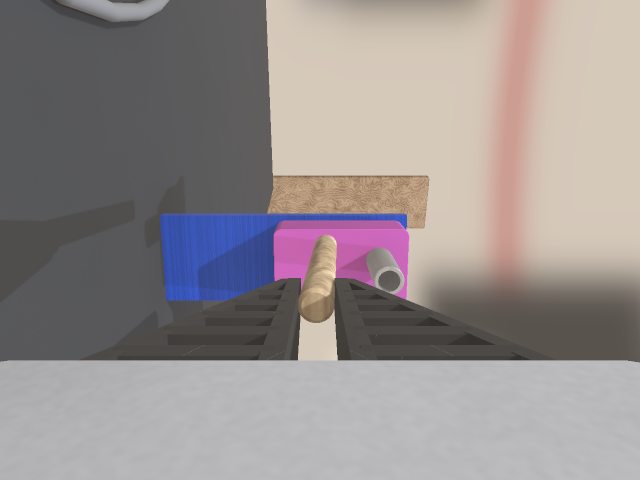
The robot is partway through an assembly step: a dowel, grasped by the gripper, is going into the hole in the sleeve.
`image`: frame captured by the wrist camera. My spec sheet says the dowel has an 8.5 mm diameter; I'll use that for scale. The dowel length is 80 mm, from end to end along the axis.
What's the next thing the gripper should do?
Swing the dowel's tail end 4 degrees away from the camera, pivoting on its tip. Move the dowel 19.8 mm right and 22.9 mm away from the camera. Then push it straight in.
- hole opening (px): (389, 281)
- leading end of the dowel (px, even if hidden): (325, 244)
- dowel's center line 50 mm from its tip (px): (320, 275)
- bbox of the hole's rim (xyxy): [378, 270, 400, 291]
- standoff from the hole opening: 3.6 mm
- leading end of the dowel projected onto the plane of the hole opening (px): (325, 242)
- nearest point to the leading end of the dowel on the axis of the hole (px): (390, 284)
